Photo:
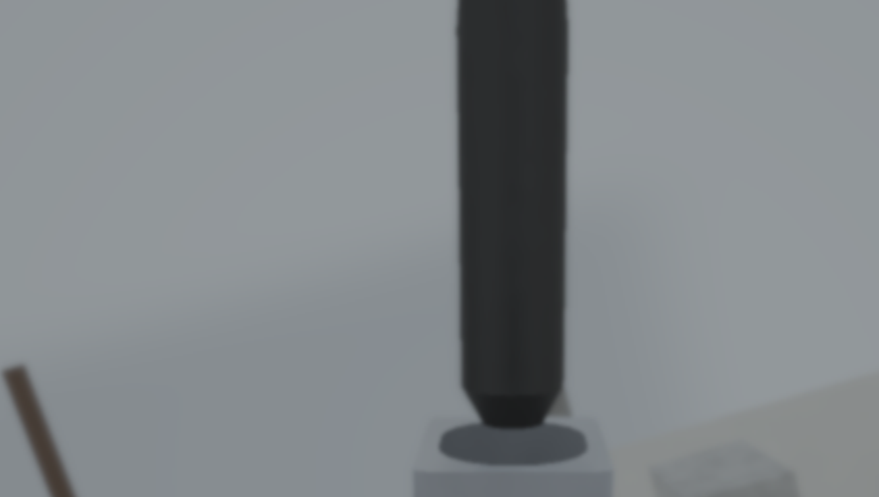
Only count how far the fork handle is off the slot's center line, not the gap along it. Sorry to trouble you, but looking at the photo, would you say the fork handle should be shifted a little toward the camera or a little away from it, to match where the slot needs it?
toward
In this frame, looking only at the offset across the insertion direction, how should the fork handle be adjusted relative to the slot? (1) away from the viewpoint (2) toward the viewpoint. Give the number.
2
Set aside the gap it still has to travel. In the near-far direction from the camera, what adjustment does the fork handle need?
Move it nearer the camera.
